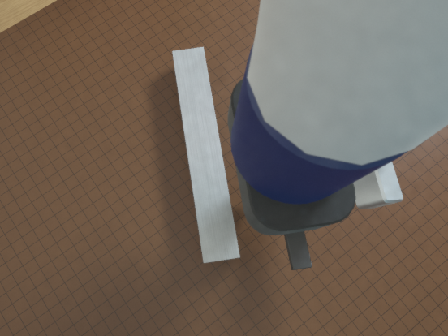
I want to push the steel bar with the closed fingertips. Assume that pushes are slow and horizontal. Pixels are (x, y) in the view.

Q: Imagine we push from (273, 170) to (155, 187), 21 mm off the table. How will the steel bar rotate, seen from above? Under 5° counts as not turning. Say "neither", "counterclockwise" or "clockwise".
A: clockwise
